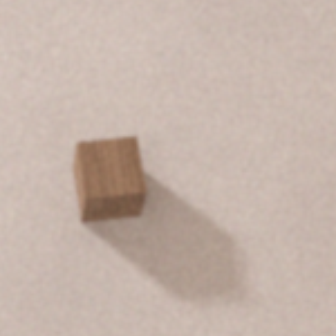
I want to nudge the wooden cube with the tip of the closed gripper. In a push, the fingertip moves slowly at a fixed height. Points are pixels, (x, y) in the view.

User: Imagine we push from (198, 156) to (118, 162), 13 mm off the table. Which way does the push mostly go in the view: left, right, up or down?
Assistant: left

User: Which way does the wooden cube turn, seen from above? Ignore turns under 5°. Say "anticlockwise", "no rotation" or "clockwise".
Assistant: anticlockwise
